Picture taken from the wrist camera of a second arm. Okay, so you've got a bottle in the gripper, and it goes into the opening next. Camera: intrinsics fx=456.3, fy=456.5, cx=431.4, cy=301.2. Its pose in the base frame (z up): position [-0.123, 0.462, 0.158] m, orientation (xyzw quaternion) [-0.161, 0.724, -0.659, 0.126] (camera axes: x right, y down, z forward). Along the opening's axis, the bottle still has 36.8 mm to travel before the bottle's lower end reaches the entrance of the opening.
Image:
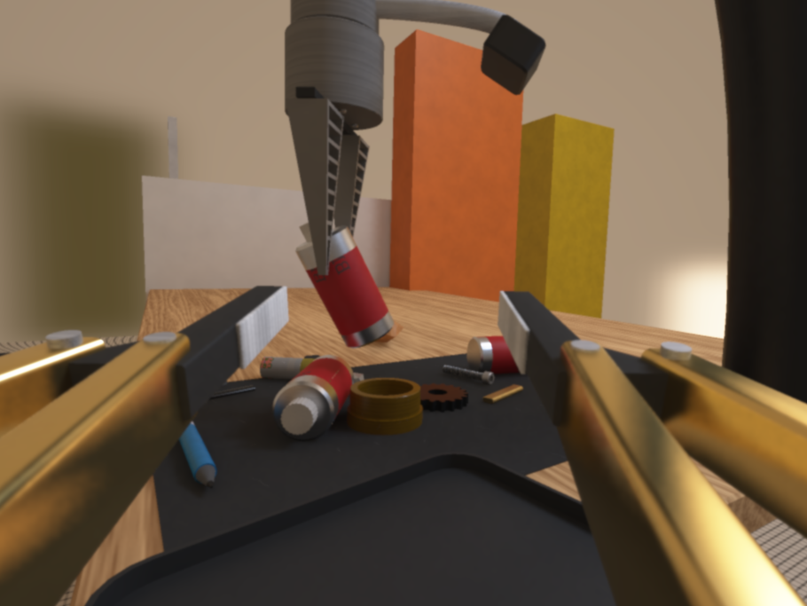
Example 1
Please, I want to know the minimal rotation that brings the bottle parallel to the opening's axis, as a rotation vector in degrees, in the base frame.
[21, -19, 0]
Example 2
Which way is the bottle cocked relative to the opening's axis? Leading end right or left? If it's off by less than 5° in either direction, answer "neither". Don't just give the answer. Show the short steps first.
Leading end at (371, 335)
50 mm back along its center line: (341, 277)
If it were straight, that would be at (372, 269)
The difference has a component of 30.4 px left
At about 1.36 px/mm, that's 30.4 / 1.36 = 22.4 mm
Its top leans asin(22.4 / 50) = 27° that way, so its leading end points right
Answer: right
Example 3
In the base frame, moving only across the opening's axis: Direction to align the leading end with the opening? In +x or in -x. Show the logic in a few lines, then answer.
Move right ≈ 11.6 mm, along [-0.87, -0.50, 0.00]
Move away from the camera ≈ -13.4 mm, along [0.50, -0.87, 0.00]
x: 11.6 × -0.87 + -13.4 × 0.5 = -16.8 mm
Answer: -x
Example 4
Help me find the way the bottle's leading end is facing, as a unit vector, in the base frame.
[-0.31, -0.35, -0.88]
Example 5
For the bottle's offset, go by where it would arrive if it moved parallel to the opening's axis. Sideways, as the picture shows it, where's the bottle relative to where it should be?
Too far left
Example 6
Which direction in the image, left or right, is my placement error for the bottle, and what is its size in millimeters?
Left, 11.6 mm
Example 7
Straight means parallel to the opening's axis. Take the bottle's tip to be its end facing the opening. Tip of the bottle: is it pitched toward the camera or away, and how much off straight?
Away, 10°
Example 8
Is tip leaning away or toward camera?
away
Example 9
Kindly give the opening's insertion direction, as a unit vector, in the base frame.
[0.00, 0.00, -1.00]
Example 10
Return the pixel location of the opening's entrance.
(385, 387)
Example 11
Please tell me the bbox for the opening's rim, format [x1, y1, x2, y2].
[357, 379, 413, 395]
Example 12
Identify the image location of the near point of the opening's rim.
(385, 395)
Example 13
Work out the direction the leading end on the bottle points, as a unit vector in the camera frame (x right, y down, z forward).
[0.40, 0.87, 0.29]
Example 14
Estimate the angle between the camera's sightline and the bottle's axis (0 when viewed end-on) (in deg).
73
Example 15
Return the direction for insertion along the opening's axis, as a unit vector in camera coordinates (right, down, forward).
[-0.03, 0.99, 0.10]
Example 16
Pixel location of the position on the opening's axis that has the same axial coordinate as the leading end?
(386, 338)
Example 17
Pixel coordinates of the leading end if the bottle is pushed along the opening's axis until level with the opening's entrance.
(370, 382)
